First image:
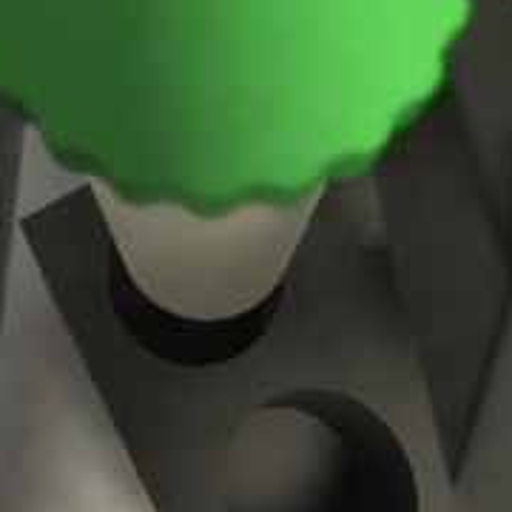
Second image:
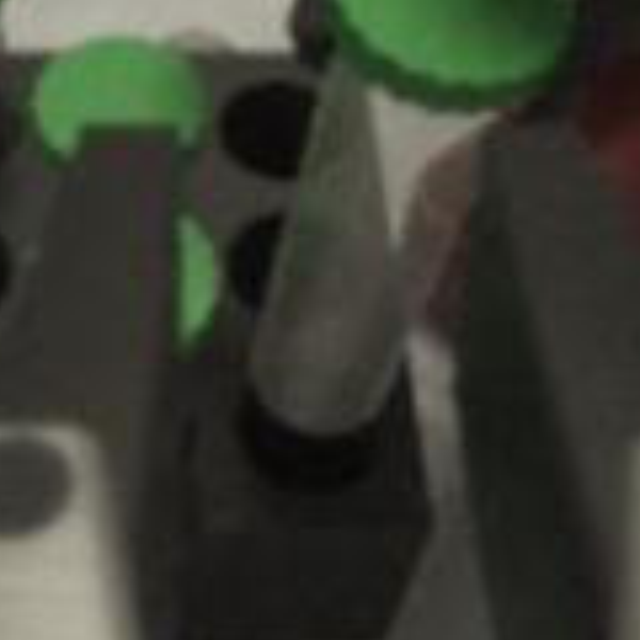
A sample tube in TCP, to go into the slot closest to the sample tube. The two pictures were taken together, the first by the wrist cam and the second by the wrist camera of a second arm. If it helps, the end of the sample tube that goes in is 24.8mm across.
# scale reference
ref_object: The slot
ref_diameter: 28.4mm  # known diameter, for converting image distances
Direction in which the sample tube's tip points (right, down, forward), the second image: [-0.12, 0.63, 0.76]
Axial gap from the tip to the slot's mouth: 24 mm
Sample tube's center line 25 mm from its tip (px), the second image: (343, 298)
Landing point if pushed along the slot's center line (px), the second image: (304, 432)
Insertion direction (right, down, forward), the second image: [-0.06, 0.63, 0.77]
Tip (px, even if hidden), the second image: (318, 371)
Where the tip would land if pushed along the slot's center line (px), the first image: (195, 258)
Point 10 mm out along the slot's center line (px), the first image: (198, 258)
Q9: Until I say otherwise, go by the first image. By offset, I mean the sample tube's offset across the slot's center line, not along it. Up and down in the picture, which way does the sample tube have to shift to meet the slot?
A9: Down
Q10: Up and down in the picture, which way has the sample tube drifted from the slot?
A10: Up
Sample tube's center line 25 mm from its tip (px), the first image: (205, 189)
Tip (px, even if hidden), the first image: (204, 226)
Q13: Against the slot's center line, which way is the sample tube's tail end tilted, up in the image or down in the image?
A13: Down
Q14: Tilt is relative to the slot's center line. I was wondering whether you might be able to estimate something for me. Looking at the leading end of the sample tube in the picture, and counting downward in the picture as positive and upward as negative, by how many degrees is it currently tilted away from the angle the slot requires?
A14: -2°
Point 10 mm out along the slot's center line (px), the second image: (314, 401)
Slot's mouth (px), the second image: (309, 425)
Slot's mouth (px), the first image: (194, 269)
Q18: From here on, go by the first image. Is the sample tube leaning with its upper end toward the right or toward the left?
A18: Its upper end is leaning toward the left.
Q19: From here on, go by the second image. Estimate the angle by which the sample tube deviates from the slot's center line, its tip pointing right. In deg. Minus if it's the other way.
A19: -4
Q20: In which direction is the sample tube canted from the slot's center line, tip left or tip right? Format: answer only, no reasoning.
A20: Left
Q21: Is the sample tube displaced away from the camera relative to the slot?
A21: No
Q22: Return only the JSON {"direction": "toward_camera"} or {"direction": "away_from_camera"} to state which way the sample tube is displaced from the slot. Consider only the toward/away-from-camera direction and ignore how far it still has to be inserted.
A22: {"direction": "toward_camera"}
